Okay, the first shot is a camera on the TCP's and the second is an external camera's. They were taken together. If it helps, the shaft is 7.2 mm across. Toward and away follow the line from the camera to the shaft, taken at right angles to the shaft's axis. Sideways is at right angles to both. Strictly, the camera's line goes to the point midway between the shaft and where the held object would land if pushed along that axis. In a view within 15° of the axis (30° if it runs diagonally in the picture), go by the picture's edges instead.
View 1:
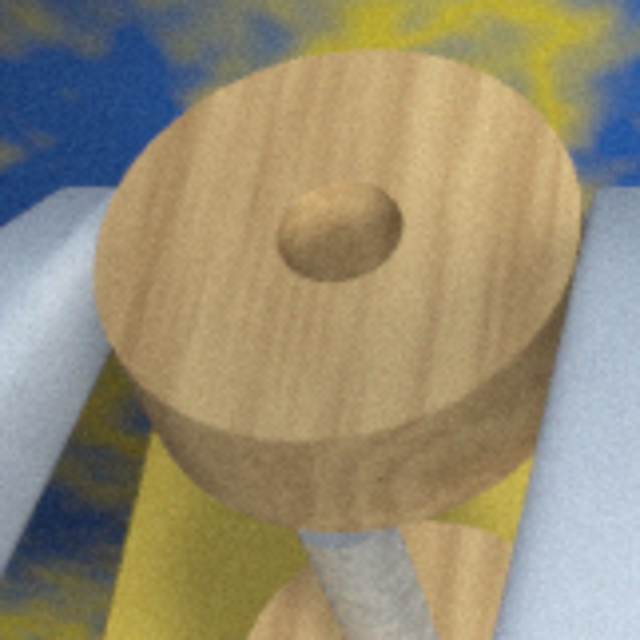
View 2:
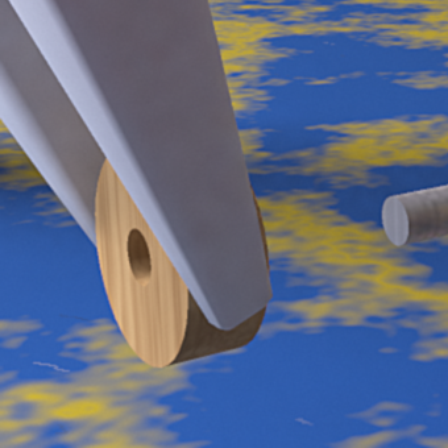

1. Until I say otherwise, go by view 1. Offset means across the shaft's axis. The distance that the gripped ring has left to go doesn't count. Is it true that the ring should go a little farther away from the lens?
Yes
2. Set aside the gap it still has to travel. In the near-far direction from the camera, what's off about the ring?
It's too near the camera.
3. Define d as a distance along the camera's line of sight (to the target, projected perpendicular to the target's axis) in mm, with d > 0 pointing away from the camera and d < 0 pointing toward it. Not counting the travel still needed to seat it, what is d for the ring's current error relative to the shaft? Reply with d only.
-2.9
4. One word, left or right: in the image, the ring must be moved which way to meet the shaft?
left
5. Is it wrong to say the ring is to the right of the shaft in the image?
No
